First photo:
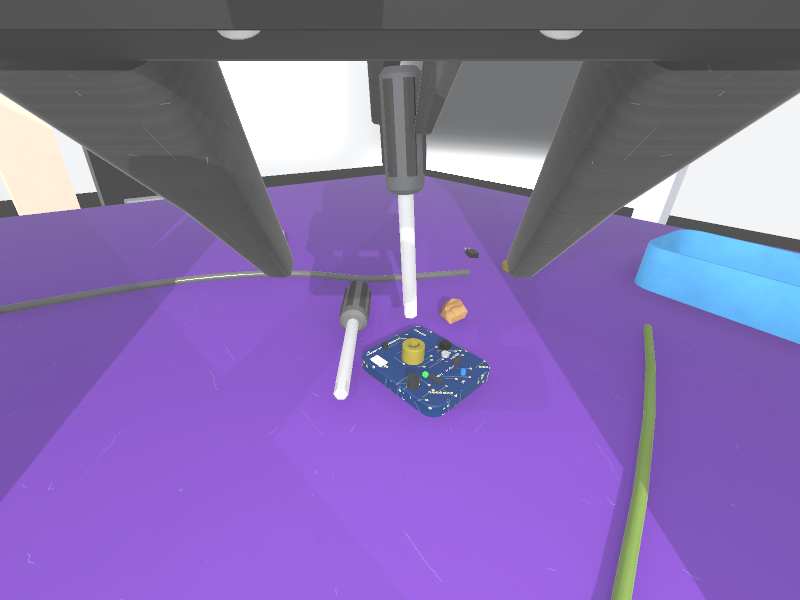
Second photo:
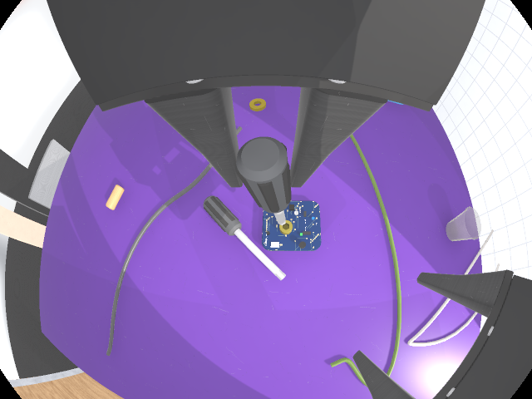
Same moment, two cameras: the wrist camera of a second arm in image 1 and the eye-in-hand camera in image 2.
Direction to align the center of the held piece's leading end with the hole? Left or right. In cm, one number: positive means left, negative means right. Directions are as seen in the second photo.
-0.48
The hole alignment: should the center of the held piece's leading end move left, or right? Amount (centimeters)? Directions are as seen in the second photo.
Right, 0.48 cm
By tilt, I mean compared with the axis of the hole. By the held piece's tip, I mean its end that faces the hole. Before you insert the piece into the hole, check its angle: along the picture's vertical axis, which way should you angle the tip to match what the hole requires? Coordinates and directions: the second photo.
Down
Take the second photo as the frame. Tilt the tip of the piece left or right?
Left
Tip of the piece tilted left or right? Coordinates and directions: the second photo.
Right
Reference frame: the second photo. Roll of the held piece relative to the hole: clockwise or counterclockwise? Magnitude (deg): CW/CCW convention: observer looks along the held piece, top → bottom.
0 degrees
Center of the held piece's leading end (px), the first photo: x=410, y=315
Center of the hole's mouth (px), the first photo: x=413, y=344
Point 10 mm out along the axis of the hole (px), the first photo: x=414, y=331
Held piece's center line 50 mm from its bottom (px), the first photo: x=407, y=243
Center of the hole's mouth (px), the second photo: x=286, y=226
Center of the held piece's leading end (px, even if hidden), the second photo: x=281, y=221
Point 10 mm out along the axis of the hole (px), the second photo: x=286, y=224
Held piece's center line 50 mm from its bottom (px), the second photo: x=278, y=210
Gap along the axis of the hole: 2.01 cm
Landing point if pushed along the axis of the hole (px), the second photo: x=281, y=226
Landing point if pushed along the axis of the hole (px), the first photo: x=408, y=341
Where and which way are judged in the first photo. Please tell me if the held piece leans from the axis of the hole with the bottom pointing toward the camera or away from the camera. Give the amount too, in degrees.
Away, 1 degree
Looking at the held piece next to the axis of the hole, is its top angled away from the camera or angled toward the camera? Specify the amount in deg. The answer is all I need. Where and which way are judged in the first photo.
Toward, 1 degree
